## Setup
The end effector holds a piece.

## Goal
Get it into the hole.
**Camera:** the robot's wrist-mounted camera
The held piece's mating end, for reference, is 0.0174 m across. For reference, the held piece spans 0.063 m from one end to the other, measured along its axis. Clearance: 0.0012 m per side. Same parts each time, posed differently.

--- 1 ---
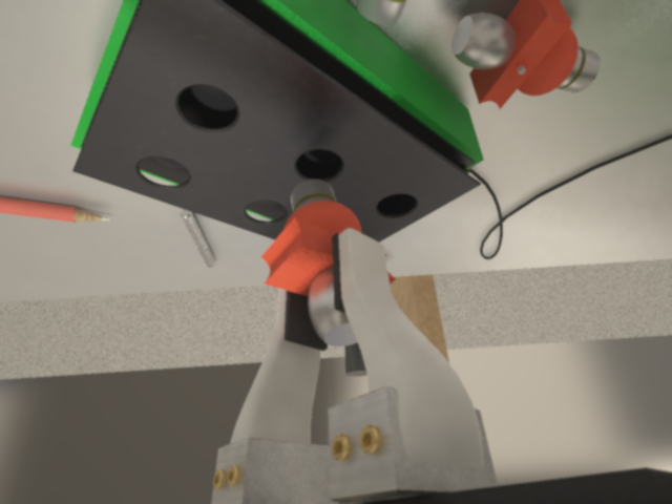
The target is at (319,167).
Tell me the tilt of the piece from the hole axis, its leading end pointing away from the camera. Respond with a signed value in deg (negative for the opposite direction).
12.0
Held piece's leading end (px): (312,195)
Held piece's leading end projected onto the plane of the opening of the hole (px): (310,161)
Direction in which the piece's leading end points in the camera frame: [-0.21, -0.75, 0.63]

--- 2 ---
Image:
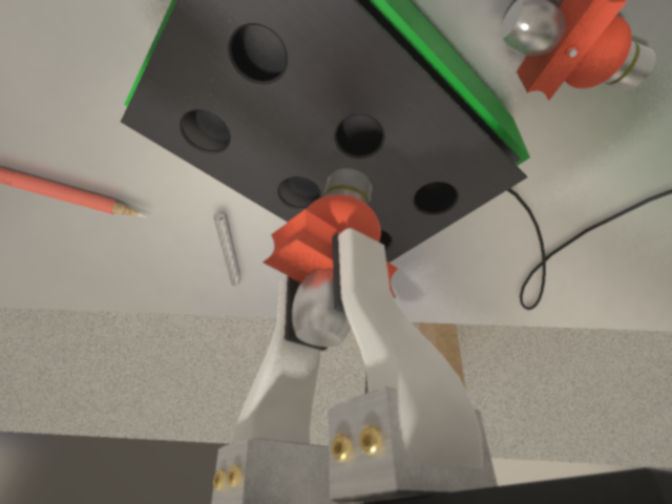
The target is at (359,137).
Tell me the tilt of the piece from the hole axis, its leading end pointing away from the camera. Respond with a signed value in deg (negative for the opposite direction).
-7.2
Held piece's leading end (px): (349,184)
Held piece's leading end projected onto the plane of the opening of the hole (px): (352,145)
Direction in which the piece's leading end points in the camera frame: [0.16, -0.82, 0.54]

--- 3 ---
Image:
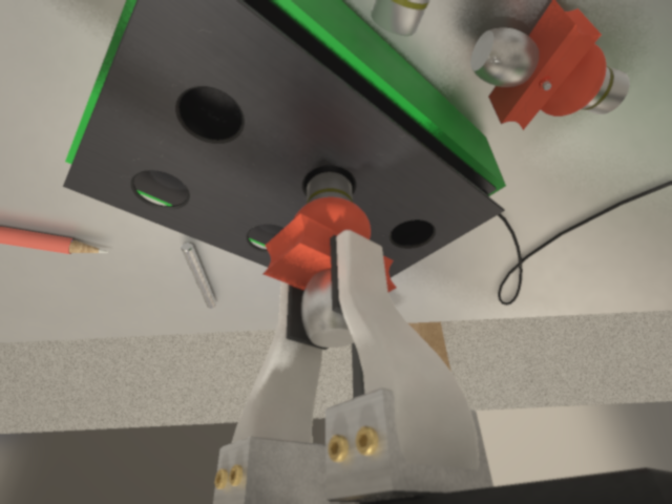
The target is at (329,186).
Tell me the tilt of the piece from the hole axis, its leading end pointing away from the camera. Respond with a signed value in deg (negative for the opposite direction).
0.0
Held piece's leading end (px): (329,188)
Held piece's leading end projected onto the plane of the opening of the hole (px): (329,186)
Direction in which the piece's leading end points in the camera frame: [-0.04, -0.81, 0.59]

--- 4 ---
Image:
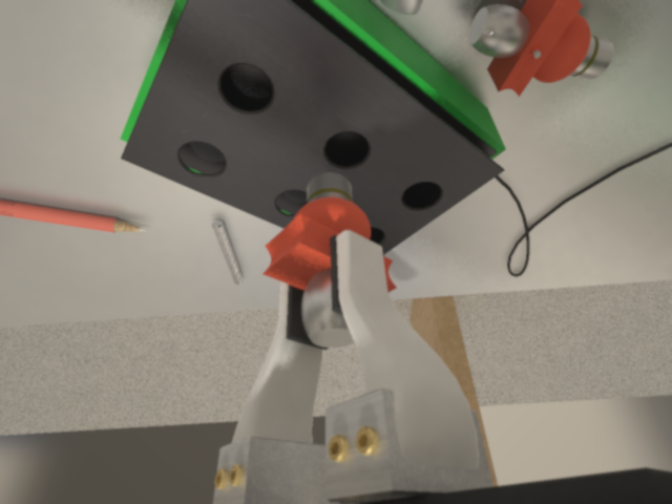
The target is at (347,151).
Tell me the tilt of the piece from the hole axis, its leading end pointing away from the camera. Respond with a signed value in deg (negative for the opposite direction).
0.0
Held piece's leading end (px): (329,188)
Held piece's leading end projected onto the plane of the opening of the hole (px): (327,139)
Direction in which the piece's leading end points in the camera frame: [-0.04, -0.81, 0.59]

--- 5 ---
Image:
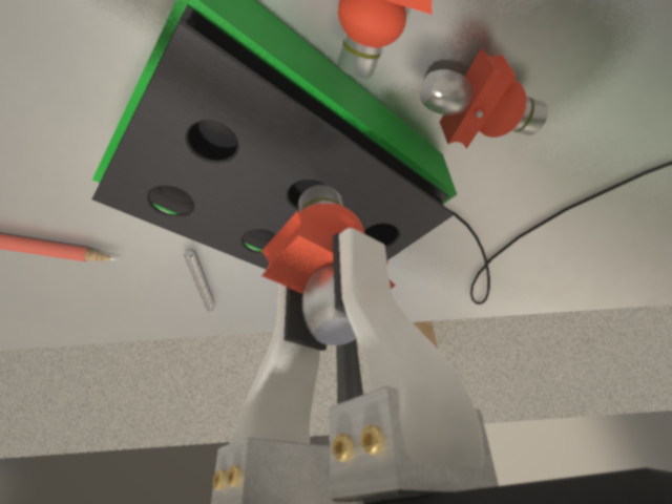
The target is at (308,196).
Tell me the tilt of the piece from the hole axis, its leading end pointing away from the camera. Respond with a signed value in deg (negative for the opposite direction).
7.4
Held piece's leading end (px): (320,202)
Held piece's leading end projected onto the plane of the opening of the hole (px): (318,162)
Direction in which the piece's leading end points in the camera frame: [-0.12, -0.69, 0.71]

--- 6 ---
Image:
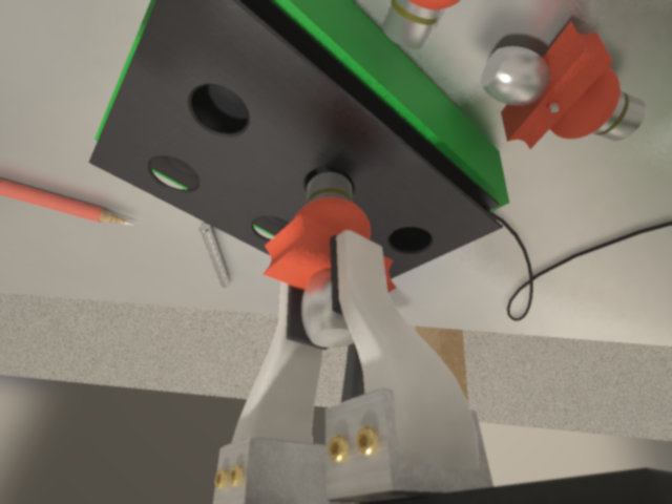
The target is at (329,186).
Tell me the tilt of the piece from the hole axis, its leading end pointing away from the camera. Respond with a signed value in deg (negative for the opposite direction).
2.2
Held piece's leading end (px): (329,188)
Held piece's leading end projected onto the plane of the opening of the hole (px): (331,177)
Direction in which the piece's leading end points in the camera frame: [-0.04, -0.81, 0.59]

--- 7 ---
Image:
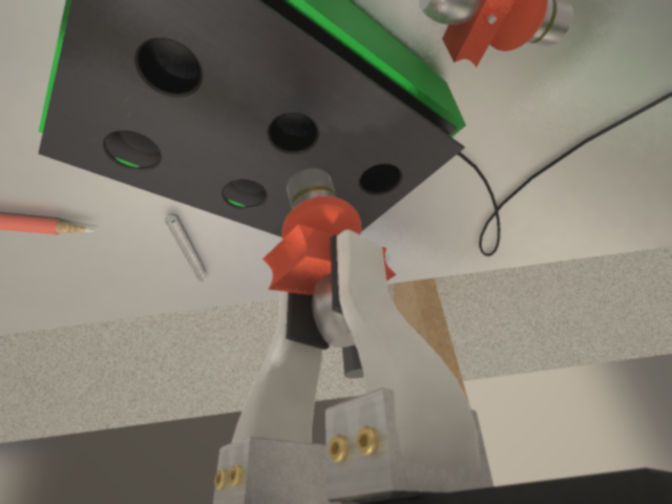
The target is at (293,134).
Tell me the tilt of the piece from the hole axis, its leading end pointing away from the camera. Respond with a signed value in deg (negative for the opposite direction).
-4.2
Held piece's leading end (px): (308,183)
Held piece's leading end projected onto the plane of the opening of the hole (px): (304,139)
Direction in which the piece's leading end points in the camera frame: [-0.25, -0.84, 0.48]
